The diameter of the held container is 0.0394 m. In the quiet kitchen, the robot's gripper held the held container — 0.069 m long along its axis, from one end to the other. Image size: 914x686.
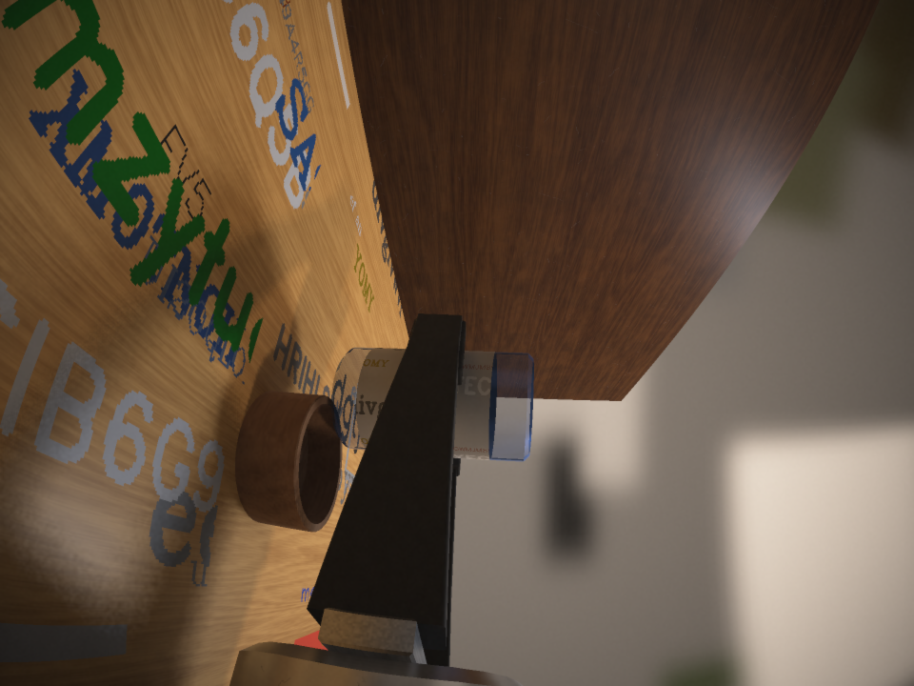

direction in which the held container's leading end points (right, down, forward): [-0.99, -0.03, 0.14]
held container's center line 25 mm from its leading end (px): [412, 401]
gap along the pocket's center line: 3 mm
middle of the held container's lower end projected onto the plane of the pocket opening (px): [342, 397]
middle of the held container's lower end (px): [350, 397]
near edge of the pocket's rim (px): [298, 467]
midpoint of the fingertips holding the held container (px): [440, 376]
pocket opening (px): [322, 464]
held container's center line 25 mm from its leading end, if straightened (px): [413, 401]
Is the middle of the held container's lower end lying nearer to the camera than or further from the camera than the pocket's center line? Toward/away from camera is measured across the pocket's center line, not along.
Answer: further
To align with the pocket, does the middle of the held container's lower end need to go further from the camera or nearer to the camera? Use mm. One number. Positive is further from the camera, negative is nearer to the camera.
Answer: -18
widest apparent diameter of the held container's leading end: 90 px
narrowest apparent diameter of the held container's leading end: 35 px
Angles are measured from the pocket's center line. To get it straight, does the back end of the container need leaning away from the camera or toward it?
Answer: Away from the camera
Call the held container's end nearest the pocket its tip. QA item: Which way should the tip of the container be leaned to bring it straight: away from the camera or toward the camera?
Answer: The tip should be leaned 6° toward the camera.
